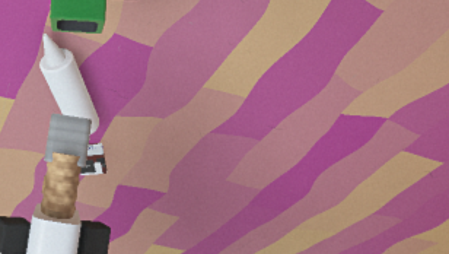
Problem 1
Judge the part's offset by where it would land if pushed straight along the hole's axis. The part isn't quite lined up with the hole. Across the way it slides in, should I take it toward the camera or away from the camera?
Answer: toward
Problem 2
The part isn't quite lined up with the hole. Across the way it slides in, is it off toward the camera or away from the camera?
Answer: away
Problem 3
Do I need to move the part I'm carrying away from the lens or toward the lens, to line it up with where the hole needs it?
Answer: I need to move it toward the lens.
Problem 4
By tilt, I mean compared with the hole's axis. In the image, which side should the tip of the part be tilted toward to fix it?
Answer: Left
